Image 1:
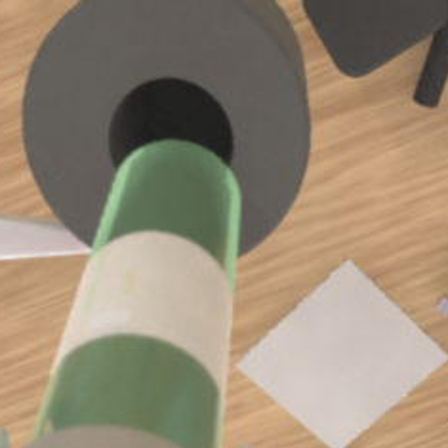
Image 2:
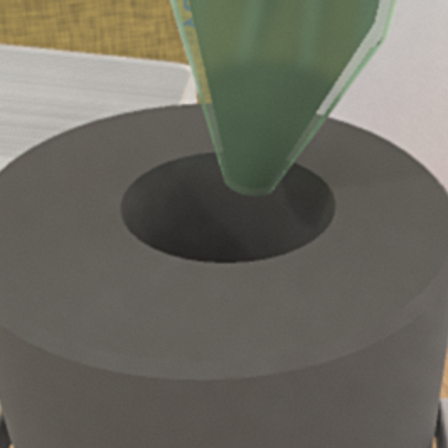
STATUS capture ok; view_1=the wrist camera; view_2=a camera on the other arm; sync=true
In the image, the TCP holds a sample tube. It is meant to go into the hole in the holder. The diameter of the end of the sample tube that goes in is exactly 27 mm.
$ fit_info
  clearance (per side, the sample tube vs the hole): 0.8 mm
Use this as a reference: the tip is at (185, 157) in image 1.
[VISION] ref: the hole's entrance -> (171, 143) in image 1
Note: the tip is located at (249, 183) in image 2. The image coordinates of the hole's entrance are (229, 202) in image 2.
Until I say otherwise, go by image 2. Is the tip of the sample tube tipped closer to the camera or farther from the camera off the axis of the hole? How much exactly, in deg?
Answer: 0°

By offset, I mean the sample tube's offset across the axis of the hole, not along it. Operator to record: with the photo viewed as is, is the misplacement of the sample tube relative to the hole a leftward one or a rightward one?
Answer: Rightward

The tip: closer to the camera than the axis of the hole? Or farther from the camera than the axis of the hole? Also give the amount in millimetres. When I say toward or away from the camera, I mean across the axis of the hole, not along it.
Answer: 3.3 mm farther
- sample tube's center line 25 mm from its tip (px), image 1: (176, 204)
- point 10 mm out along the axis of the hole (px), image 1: (166, 152)
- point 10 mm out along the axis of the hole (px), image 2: (225, 133)
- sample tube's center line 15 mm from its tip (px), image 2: (267, 77)
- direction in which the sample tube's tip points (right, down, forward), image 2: [-0.23, 0.73, 0.64]
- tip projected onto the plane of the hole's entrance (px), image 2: (249, 189)
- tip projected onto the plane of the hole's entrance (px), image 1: (185, 156)

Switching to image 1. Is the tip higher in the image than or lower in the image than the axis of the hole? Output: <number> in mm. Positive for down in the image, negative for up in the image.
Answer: 2.8
